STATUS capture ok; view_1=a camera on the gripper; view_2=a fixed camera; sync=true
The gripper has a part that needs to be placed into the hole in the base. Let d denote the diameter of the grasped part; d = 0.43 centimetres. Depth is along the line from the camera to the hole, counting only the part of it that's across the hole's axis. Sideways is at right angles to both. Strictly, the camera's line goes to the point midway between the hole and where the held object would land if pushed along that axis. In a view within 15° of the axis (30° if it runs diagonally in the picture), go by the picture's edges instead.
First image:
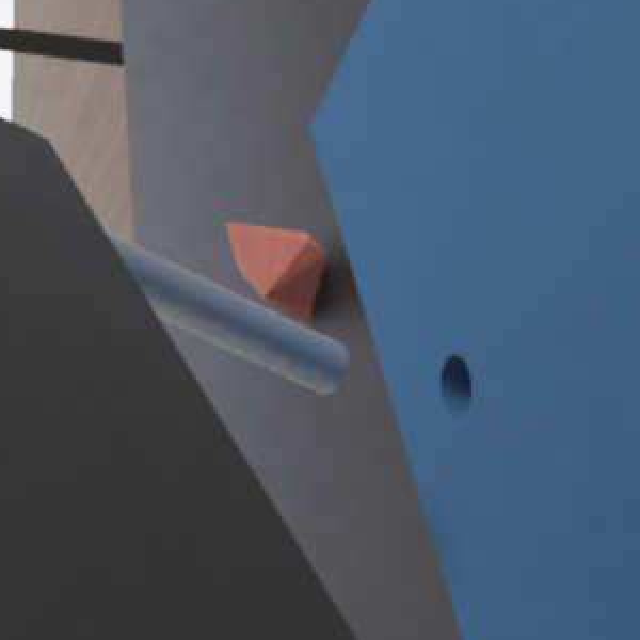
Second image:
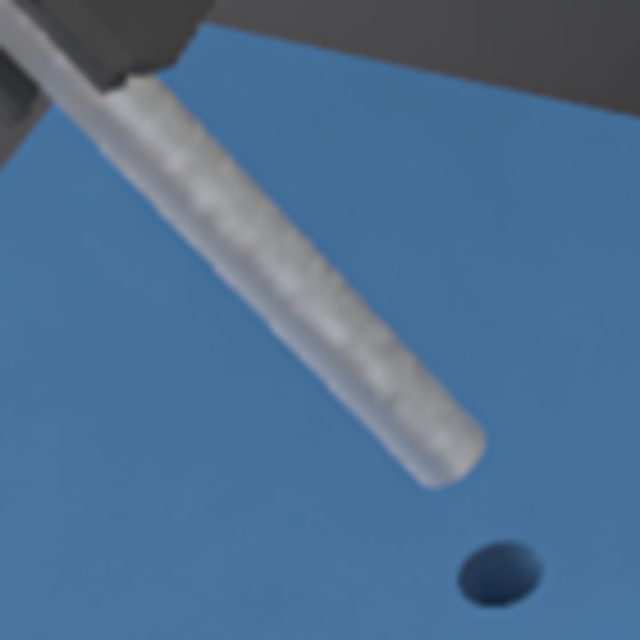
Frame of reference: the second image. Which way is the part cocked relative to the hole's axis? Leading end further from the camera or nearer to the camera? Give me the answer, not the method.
nearer
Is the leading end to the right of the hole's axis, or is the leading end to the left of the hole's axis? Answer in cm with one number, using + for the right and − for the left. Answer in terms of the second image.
-0.03
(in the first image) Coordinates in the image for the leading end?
(330, 368)
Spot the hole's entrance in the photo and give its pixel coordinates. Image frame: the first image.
(455, 385)
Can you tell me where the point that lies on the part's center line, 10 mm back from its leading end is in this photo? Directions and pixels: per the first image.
(229, 320)
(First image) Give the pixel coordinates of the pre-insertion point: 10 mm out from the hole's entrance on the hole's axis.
(338, 372)
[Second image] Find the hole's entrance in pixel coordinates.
(500, 574)
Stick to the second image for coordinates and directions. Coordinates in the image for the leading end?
(450, 454)
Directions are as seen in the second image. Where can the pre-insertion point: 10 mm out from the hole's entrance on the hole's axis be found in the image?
(458, 460)
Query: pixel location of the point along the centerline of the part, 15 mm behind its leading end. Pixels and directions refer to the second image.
(281, 275)
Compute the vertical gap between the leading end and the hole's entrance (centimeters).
1.07
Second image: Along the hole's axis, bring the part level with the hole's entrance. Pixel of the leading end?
(496, 577)
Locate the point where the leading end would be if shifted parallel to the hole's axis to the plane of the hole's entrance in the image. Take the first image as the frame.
(455, 382)
